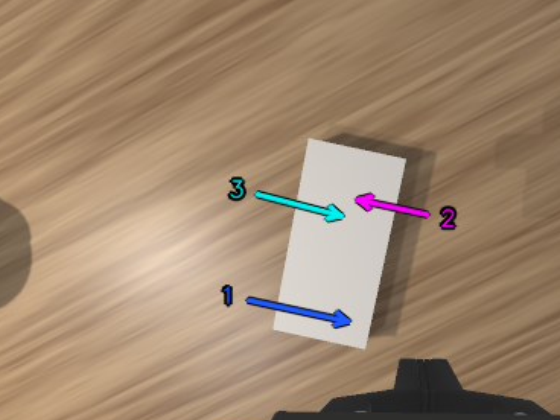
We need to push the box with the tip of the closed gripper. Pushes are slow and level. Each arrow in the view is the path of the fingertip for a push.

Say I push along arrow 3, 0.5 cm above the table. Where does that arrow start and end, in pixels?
From (257, 194) to (340, 215)

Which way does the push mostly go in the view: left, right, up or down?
right

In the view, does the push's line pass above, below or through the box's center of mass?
Above it

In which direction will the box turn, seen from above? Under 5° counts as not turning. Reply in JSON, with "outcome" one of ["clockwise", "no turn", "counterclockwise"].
{"outcome": "clockwise"}
